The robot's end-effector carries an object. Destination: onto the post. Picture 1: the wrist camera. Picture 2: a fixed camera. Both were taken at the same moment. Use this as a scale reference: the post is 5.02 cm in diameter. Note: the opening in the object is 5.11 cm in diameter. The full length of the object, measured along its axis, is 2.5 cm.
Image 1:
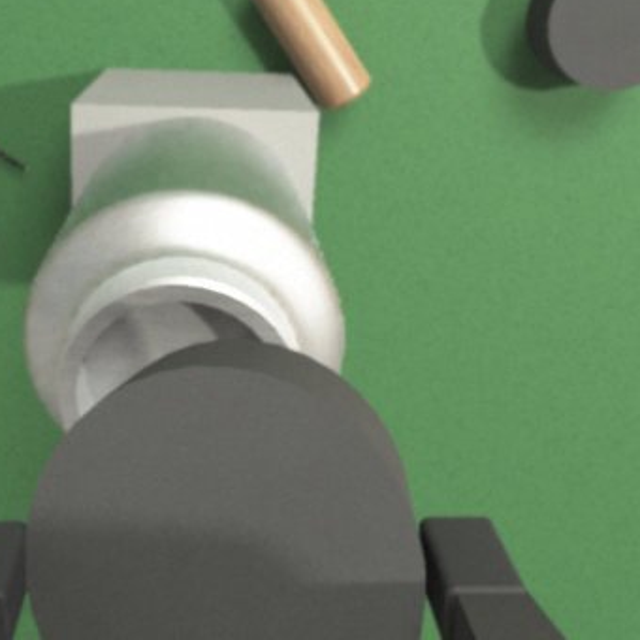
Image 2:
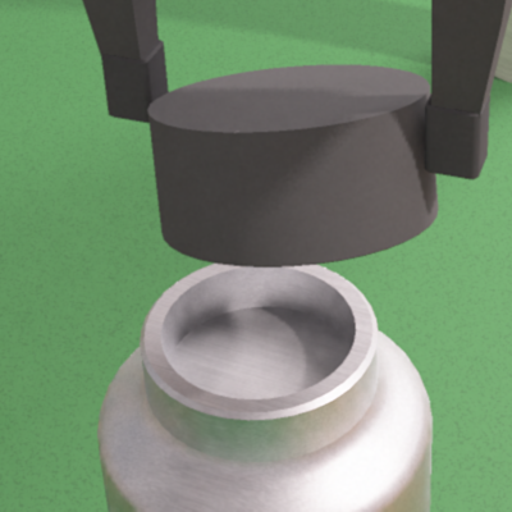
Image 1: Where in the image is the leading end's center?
(240, 506)

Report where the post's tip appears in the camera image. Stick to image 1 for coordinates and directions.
(179, 397)

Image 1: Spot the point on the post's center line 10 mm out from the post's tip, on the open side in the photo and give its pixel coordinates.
(177, 423)

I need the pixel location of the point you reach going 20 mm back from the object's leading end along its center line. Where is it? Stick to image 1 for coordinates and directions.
(221, 556)

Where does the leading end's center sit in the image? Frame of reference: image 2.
(299, 218)

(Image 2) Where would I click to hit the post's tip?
(258, 328)

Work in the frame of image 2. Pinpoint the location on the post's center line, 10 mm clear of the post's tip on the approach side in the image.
(255, 291)

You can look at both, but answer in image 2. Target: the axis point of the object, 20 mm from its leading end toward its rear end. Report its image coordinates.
(290, 118)

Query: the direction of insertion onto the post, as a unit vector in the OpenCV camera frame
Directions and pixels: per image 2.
[0.05, 0.87, 0.50]

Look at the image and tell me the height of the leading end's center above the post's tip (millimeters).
33 mm

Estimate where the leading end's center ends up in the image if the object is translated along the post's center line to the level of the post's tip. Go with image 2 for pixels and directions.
(304, 344)

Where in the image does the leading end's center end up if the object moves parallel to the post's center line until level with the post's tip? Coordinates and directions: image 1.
(234, 403)

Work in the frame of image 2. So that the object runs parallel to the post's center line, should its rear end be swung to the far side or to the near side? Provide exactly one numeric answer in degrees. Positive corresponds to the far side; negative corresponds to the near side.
-19

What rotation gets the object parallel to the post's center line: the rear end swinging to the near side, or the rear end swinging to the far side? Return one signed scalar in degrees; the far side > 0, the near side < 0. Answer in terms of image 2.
-19

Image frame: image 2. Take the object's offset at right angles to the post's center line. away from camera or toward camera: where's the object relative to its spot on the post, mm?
toward camera, 6 mm

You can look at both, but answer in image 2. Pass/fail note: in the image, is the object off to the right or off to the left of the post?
Off to the right

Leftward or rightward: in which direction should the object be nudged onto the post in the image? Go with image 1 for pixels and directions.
Leftward

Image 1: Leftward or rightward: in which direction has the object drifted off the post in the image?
Rightward
